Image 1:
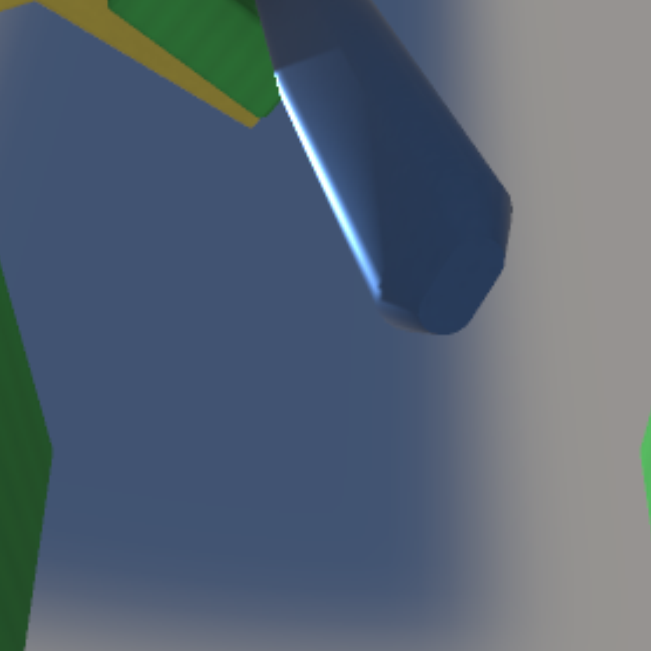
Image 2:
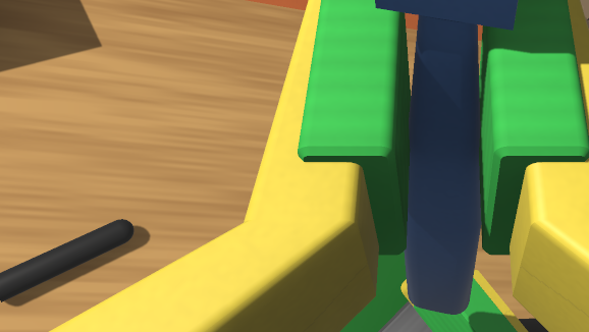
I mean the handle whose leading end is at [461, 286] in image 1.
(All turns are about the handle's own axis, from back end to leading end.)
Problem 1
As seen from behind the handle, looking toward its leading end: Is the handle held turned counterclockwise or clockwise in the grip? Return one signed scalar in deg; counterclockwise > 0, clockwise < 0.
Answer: -11

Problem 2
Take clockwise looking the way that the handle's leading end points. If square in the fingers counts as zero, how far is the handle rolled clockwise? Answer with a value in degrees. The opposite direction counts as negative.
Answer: 11

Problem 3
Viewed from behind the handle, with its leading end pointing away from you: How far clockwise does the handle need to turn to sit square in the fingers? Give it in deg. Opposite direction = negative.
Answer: -11

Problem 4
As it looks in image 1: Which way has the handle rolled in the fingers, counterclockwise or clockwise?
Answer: counterclockwise

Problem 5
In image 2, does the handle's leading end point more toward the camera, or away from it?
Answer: away
